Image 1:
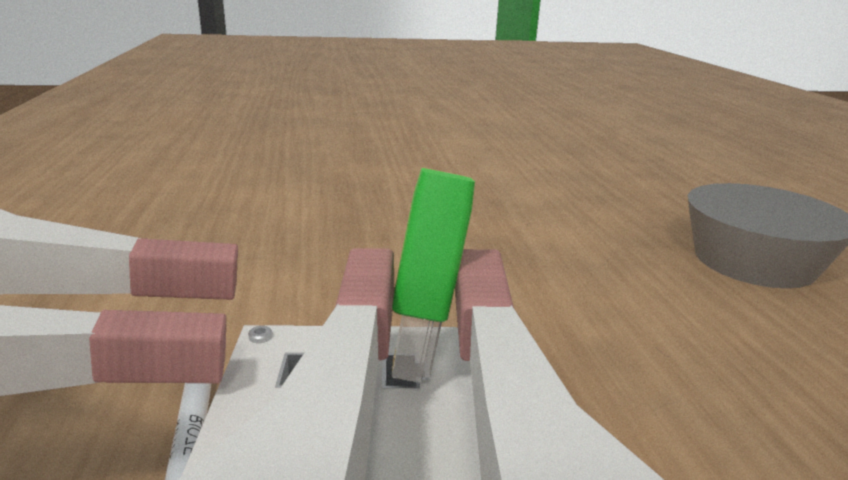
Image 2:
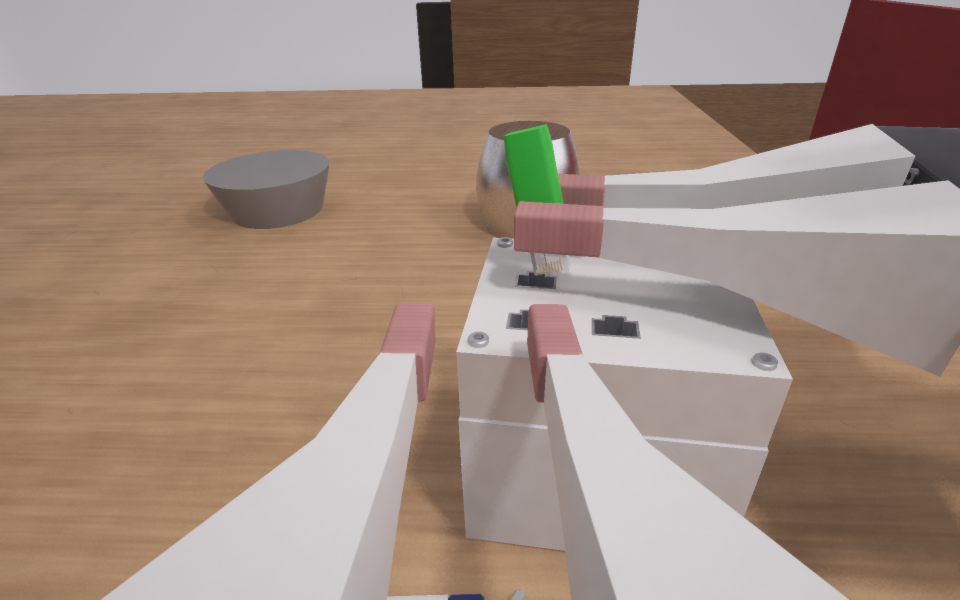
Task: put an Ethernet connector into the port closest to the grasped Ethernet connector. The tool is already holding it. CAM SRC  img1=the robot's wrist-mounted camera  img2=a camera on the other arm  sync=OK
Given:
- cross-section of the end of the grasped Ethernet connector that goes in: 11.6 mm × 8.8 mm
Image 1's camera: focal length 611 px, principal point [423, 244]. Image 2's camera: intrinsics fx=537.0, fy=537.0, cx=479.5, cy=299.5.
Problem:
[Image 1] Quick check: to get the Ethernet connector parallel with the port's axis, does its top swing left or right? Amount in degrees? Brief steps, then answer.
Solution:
Leading end at [406, 370]
30 mm back along its center line: [432, 246]
If it were straight, that would be at [409, 255]
The difference has a component of 23.0 px right
At about 4.57 px/mm, that's 23.0 / 4.57 = 5.0 mm
Its top leans asin(5.0 / 30) = 10° that way, so its leading end points left
Answer: left, 10°
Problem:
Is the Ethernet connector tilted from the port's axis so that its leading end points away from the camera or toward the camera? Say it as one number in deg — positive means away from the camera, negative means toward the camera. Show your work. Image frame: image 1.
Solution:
If it were straight, the Ethernet connector would be seen about 53° from end-on
It's seen about 68° from end-on
Its top leans 68 - 53 = 15° away from the camera, so its leading end points toward the camera
Answer: -15
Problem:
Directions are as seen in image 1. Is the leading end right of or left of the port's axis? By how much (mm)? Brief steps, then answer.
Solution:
Leading end at [406, 370], port at [400, 370]
Gap along the axis ≈ 4.1 mm
Pushed straight in, it lands at [406, 384]
Its miss has a component of 5.6 px right
Scale that way ≈ 4.16 px/mm
Offset = 5.6 / 4.16 = 1.3 mm
Answer: right, 1.3 mm
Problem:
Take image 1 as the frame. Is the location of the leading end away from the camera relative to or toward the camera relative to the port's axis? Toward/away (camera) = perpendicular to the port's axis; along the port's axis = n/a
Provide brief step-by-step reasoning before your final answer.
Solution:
Image 1: leading end at [406, 370], port at [400, 370]
Image 2: leading end at [552, 270], port at [535, 281]
Let g be the gap along the axis, d the offset away from image 1's camera, and s the offset to the right in image 1
s ≈ 1.3 mm
In image 1 it looks 0.0 mm out along the axis: 0.8 g + 0.6 d = 0.0
In image 2 it looks 5.6 mm across the axis (right is positive): -1.0 d + 0.08 s = 5.6
Solving: g = 4.1 mm, d = -5.5 mm
Answer: toward
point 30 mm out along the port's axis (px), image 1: [403, 260]
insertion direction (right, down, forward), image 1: [-0.04, 0.90, 0.42]
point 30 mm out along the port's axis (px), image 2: [538, 198]
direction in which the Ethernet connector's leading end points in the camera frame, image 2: [0.23, 0.92, 0.33]
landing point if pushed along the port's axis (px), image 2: [552, 280]
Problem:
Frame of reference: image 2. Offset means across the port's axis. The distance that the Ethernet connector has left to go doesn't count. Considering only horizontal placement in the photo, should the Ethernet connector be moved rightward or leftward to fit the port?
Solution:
It should be moved leftward.
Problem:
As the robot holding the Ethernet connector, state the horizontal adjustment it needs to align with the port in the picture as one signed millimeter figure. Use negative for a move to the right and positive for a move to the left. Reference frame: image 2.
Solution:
+5.5 mm
